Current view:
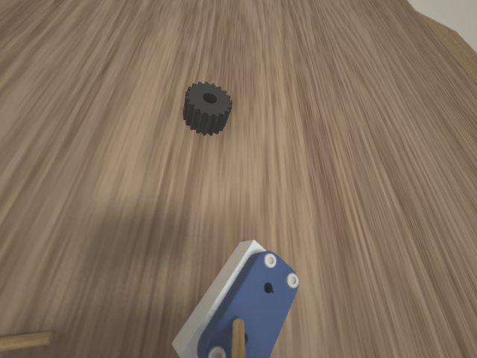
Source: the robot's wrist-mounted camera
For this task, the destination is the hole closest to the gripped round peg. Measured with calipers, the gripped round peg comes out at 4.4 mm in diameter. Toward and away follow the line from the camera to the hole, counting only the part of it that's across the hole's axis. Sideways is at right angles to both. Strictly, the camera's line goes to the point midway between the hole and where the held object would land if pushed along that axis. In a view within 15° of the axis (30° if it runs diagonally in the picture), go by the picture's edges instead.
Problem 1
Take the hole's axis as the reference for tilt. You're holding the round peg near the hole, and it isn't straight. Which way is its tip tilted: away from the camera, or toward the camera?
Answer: away
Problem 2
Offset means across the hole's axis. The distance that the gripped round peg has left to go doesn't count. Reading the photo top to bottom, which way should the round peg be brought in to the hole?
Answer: Toward the bottom
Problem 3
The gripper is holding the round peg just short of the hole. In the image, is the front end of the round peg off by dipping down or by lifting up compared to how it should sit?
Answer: up
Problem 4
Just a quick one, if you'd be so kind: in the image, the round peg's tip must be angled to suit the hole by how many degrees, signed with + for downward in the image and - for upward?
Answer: +32.5°
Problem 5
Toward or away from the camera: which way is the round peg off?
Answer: Toward the camera
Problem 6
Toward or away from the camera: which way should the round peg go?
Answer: Away from the camera
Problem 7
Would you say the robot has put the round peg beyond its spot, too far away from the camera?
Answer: No
